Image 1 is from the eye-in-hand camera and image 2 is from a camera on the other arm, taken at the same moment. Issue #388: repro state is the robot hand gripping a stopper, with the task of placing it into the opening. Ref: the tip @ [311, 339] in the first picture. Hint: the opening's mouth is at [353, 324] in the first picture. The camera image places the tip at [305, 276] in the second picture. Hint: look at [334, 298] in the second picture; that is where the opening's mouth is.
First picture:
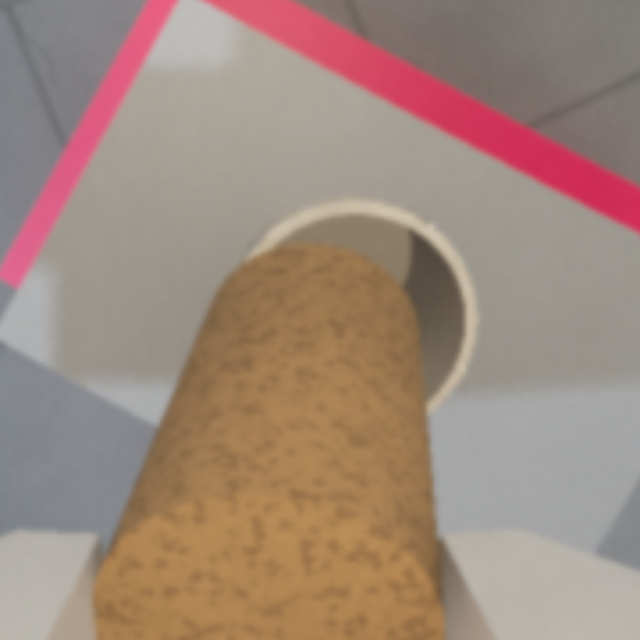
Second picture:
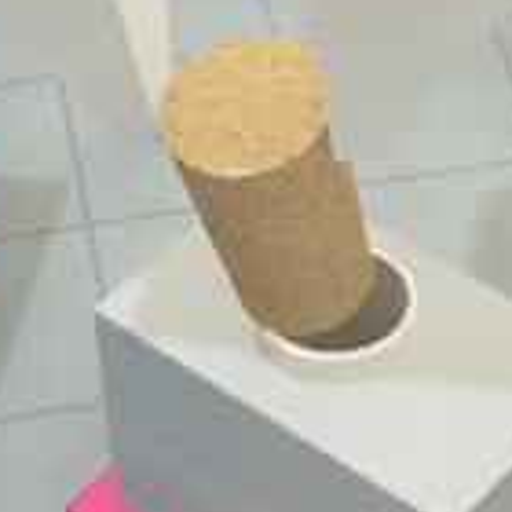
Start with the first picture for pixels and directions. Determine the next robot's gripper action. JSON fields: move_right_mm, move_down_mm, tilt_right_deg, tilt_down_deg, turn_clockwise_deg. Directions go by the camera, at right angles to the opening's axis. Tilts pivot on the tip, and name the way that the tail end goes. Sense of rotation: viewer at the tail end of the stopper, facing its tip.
{"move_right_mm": 4.5, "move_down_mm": -0.4, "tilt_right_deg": 7, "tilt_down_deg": -14, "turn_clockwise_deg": 0}
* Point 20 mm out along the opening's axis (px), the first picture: [371, 374]
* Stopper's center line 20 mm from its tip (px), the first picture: [295, 445]
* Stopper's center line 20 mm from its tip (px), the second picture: [280, 205]
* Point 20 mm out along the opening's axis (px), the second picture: [333, 204]
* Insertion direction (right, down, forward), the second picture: [-0.03, 0.73, 0.68]
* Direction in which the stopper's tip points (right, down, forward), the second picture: [0.12, 0.55, 0.83]
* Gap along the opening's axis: 0.44 cm
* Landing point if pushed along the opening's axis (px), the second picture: [305, 296]
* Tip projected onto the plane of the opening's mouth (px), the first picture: [309, 329]
